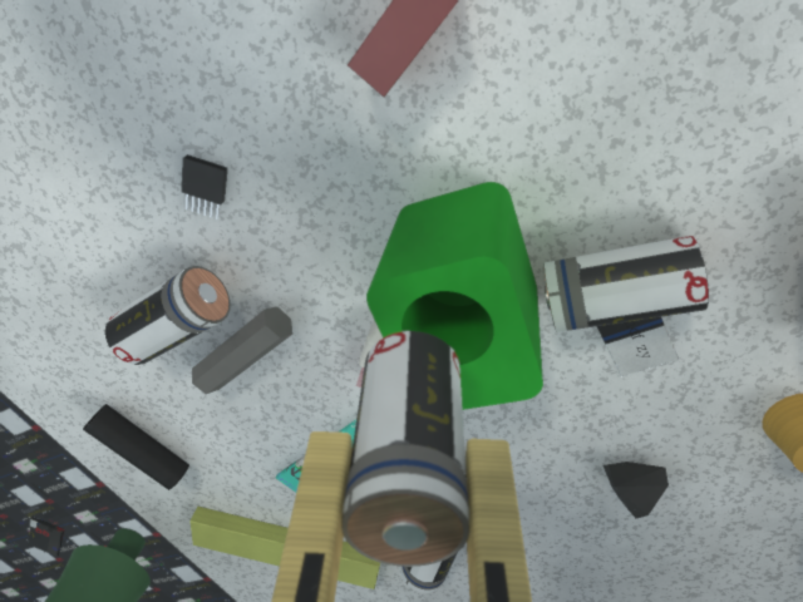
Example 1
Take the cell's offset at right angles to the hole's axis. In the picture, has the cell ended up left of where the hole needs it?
Yes
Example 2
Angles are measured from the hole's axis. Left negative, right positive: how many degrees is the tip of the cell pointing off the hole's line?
-7°
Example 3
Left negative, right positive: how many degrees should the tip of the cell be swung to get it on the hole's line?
7°
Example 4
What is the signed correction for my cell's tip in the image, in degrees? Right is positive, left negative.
7°
